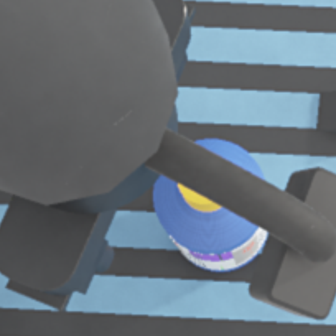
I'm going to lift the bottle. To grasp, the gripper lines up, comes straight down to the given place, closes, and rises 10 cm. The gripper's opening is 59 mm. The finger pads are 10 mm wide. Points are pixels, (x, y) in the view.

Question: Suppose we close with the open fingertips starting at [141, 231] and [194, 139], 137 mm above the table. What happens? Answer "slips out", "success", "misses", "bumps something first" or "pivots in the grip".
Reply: slips out
